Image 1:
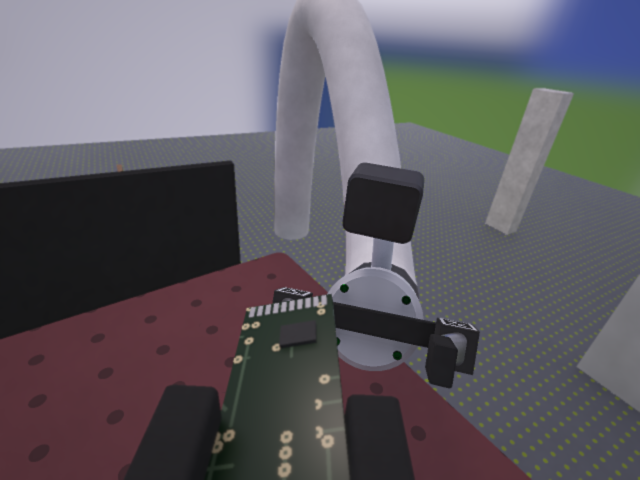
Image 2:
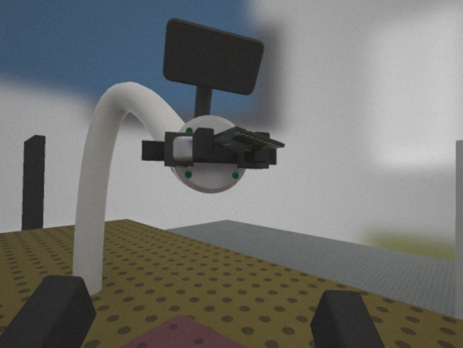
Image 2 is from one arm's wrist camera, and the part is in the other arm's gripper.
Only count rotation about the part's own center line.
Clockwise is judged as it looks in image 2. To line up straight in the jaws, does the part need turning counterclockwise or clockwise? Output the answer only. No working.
counterclockwise
